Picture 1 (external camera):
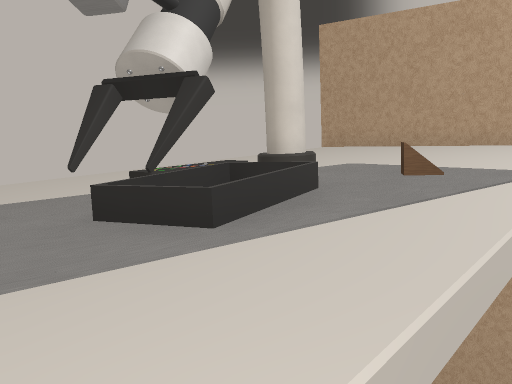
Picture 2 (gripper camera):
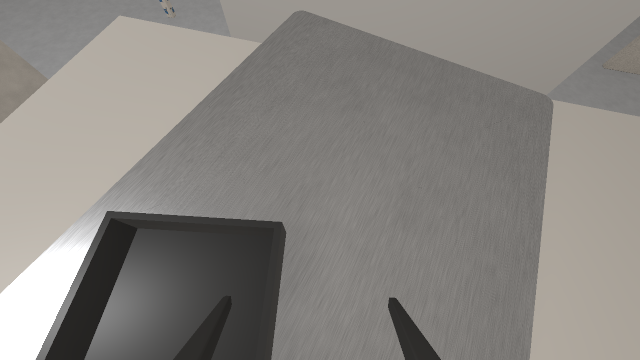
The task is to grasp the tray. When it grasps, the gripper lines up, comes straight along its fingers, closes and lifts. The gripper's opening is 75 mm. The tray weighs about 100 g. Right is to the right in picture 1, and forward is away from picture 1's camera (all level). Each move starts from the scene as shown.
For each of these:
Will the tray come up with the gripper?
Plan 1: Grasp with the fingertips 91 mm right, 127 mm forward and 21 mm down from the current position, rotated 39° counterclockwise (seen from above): No.
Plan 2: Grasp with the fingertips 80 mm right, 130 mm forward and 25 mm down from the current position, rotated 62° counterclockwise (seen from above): No.
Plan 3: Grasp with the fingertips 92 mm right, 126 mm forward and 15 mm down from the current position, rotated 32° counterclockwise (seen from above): No.
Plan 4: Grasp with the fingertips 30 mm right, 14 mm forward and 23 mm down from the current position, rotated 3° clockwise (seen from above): Yes.
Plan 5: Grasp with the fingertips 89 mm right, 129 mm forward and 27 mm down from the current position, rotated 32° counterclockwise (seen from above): No.
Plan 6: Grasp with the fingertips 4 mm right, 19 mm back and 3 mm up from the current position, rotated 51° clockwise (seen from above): No.
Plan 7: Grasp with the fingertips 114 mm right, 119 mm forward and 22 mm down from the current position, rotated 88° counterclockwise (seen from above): Yes.
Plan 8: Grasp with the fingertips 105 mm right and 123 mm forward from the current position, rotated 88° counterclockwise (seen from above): No.
